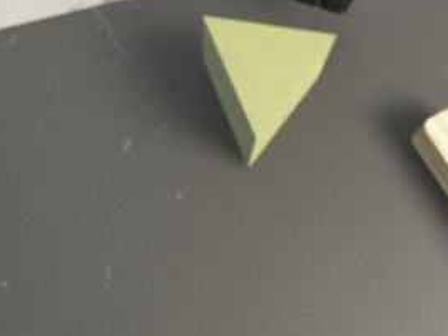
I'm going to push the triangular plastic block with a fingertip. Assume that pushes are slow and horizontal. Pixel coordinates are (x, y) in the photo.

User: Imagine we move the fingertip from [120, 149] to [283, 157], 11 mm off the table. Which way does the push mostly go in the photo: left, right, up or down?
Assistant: right

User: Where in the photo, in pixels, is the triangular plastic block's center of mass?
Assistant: [260, 81]

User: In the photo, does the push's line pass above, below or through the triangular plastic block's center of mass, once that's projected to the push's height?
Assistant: Below it

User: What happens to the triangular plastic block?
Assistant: It slides, and turns counterclockwise by about 50° (seen from above).
